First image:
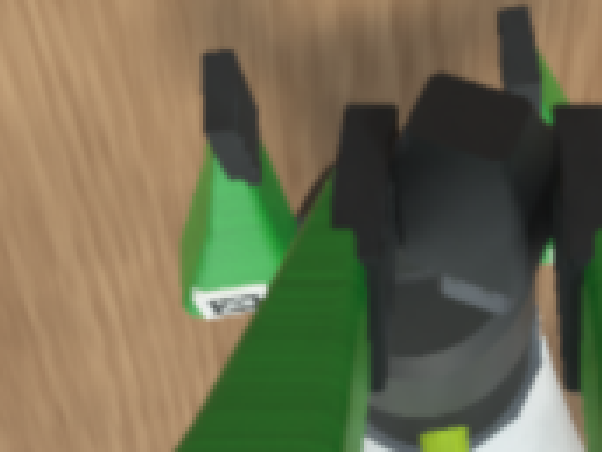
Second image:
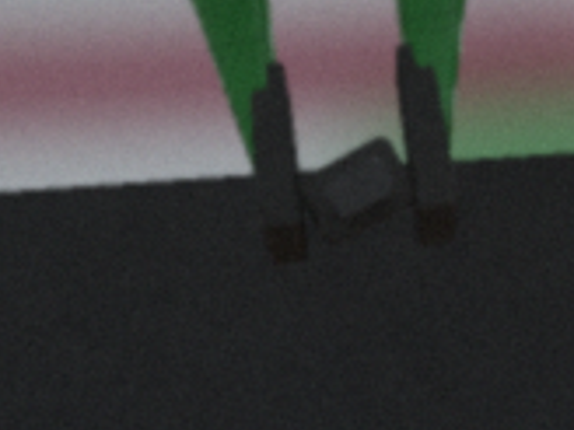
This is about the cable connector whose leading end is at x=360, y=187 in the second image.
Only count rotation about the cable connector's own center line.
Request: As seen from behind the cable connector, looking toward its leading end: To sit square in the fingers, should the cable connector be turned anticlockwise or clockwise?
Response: Anticlockwise
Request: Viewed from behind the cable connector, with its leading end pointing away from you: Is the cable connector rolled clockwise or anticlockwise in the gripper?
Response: Clockwise
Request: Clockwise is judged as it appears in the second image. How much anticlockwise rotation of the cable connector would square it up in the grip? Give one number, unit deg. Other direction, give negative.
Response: -21
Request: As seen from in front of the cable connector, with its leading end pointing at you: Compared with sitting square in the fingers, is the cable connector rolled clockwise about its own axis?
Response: No
